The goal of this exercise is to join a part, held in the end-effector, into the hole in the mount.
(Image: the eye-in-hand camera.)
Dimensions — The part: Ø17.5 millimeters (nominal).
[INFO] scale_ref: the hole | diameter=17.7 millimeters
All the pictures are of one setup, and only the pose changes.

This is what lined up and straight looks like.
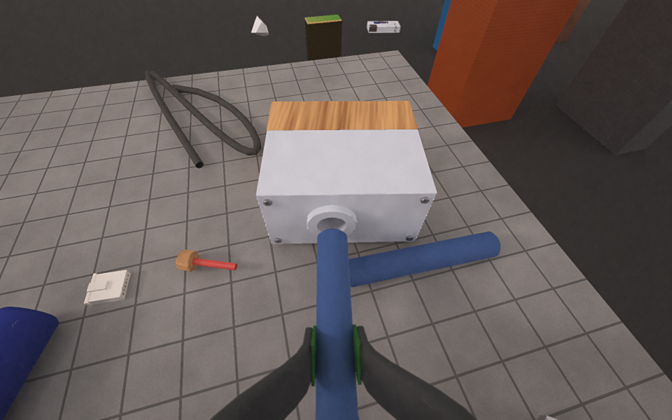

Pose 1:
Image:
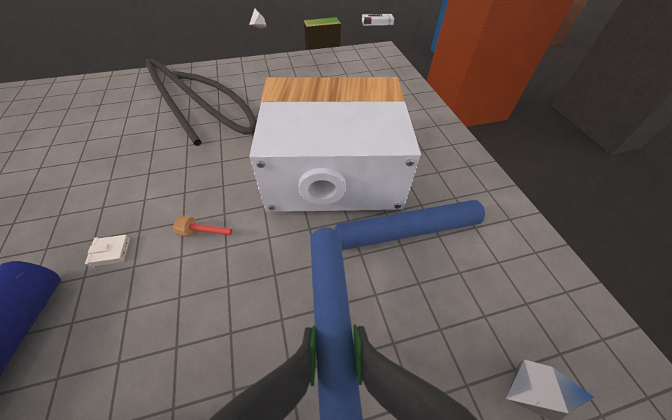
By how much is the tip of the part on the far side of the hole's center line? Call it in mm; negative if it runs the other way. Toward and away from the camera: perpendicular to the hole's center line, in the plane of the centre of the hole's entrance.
5.3
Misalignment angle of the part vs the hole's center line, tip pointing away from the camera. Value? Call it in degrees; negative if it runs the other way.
-2.4
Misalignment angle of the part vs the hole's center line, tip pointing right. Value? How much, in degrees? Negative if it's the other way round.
-3.9
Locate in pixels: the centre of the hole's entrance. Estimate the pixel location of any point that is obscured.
(322, 189)

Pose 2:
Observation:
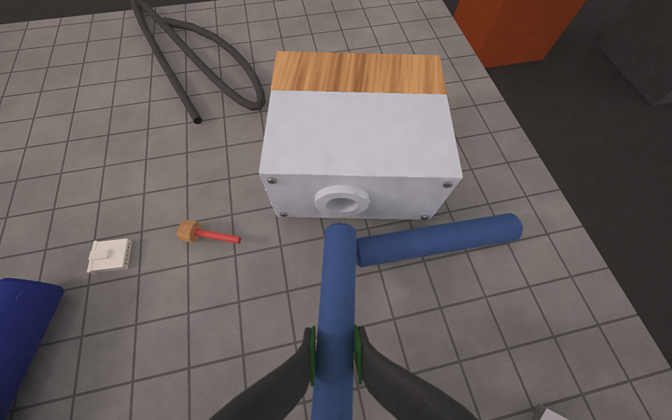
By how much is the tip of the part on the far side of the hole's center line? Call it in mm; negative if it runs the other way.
7.6
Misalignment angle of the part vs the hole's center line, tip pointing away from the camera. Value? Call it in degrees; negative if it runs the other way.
2.2
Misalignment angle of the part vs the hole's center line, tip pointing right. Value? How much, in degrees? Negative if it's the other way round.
2.1
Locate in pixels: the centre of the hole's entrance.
(341, 205)

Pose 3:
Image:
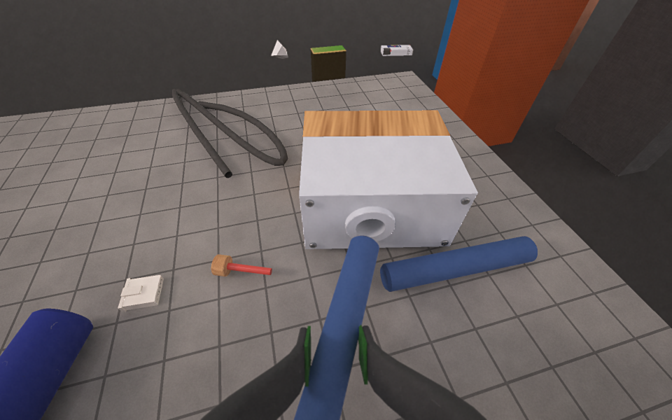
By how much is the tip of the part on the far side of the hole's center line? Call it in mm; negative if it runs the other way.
5.1
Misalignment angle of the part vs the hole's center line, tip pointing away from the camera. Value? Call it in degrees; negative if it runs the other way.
4.0
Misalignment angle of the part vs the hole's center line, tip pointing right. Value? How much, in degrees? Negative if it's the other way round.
17.6
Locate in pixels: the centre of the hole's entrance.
(370, 228)

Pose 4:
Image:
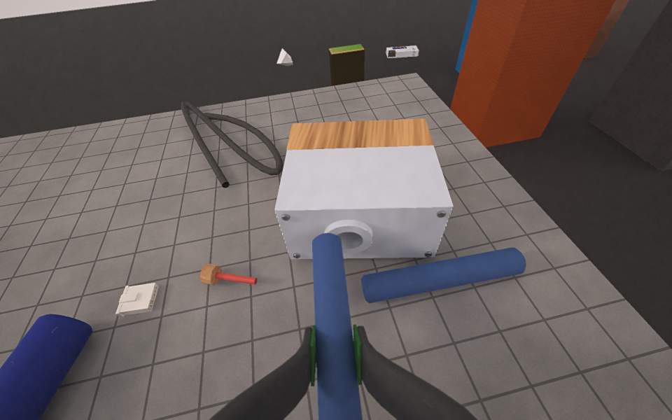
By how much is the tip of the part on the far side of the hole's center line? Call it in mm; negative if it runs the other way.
-1.3
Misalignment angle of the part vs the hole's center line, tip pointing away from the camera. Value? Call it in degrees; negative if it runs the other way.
1.3
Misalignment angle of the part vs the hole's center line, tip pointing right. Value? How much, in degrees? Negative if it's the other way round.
-5.9
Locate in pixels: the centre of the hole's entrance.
(348, 240)

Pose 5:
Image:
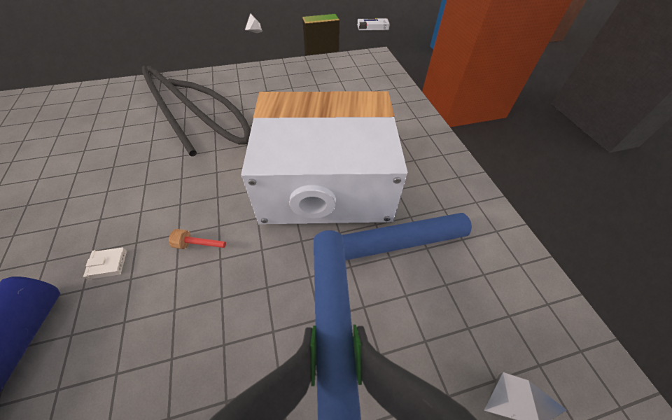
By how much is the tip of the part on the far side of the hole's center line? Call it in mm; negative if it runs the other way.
-2.2
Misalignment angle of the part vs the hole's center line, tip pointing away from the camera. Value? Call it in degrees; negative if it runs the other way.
2.1
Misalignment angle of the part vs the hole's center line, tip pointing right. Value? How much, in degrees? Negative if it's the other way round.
-2.1
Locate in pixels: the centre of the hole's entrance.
(312, 205)

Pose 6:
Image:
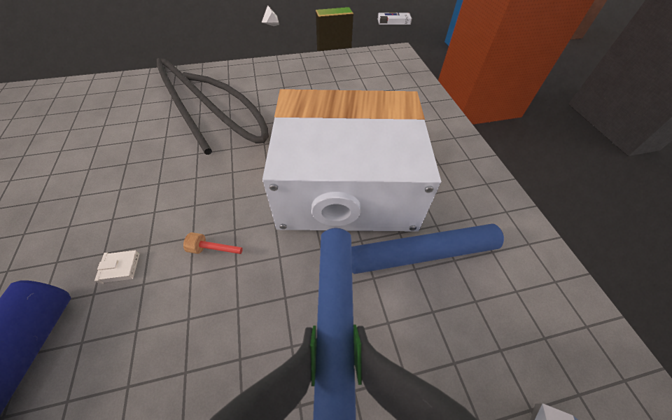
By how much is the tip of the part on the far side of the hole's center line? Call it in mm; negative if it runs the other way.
1.7
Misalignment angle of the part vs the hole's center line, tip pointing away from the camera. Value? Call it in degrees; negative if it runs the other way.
0.1
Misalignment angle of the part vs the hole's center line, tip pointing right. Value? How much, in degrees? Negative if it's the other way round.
0.2
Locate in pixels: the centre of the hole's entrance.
(336, 212)
